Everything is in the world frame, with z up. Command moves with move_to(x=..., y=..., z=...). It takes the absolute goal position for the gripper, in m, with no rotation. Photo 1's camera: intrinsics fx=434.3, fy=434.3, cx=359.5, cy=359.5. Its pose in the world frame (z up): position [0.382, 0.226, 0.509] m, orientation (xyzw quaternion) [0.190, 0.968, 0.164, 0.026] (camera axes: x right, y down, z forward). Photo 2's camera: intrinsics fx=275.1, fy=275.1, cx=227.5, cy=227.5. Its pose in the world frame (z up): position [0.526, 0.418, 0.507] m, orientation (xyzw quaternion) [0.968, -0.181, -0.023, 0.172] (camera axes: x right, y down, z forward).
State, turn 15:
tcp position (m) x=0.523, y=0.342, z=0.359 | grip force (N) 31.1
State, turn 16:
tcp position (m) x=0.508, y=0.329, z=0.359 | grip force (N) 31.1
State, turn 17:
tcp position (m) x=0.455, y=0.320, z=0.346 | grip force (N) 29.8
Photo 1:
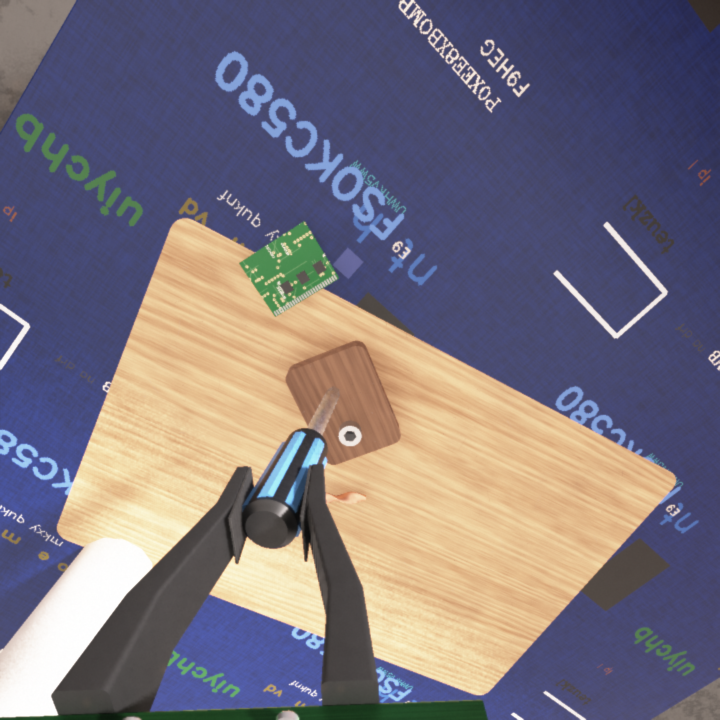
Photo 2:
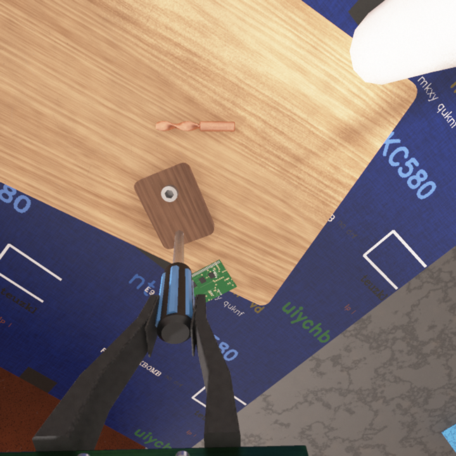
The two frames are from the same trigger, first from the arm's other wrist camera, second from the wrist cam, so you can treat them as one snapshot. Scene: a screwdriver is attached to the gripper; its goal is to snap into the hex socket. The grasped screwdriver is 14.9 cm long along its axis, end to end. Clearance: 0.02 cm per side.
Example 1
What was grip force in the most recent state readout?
29.8 N

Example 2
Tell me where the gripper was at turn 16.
x=0.508, y=0.329, z=0.359

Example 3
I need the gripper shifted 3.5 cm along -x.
move_to(x=0.420, y=0.320, z=0.346)
